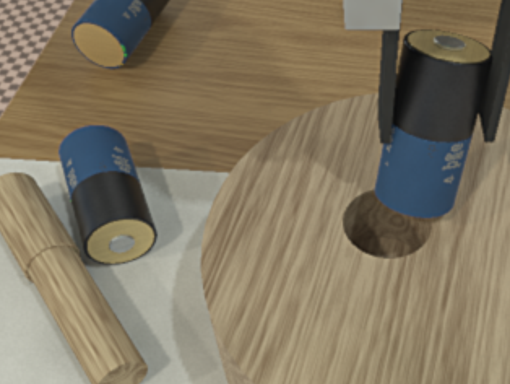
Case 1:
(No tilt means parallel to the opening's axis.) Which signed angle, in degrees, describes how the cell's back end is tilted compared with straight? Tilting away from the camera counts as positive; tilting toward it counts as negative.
+19°
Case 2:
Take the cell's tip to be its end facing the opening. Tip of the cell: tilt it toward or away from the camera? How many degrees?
Away, 19°
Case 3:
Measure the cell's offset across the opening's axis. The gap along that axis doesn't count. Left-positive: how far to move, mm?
7.6 mm
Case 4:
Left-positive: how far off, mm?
-7.6 mm
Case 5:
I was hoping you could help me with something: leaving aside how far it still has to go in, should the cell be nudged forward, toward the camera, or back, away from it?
forward
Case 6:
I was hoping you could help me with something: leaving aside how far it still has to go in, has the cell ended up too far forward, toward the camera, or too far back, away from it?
back
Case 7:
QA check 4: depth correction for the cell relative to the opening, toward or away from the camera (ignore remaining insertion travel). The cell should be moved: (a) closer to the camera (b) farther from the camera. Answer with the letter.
a
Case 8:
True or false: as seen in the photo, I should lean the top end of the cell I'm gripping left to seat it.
True
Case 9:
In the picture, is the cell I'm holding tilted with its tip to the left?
Yes
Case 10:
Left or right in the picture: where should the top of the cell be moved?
Left
